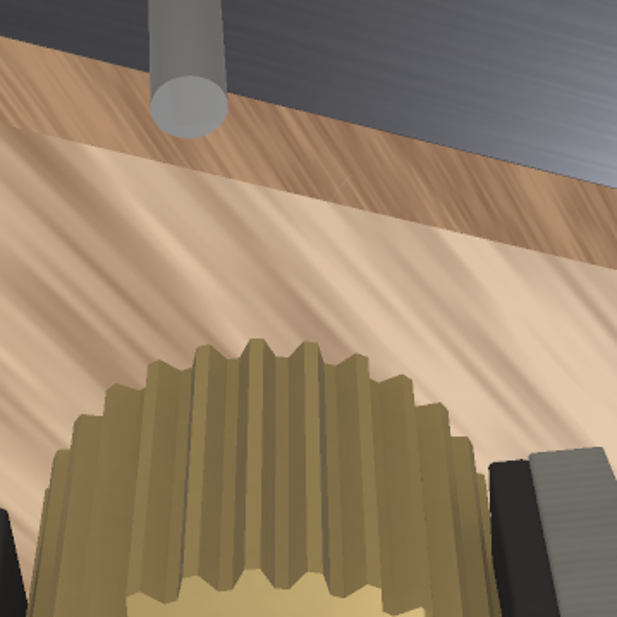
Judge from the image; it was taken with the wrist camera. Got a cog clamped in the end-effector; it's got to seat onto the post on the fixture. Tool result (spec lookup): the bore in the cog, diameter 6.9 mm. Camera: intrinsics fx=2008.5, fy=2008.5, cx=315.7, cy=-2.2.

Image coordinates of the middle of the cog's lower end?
(266, 515)

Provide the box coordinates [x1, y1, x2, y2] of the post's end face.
[150, 76, 227, 138]

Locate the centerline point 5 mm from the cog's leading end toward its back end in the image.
(265, 572)

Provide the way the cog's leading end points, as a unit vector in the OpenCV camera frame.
[-0.01, -0.47, 0.88]

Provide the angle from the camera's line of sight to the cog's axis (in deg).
42.7 degrees

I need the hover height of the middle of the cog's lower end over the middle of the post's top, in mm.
30.6 mm

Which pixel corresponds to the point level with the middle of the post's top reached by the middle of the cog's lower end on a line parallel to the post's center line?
(243, 209)

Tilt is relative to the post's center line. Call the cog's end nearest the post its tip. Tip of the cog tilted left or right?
Right

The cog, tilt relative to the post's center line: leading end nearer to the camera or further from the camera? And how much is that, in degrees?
Further, 5.3 degrees

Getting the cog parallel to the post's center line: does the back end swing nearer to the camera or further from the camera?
Further

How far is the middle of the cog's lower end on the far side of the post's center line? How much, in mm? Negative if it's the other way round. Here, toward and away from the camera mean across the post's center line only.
+10.0
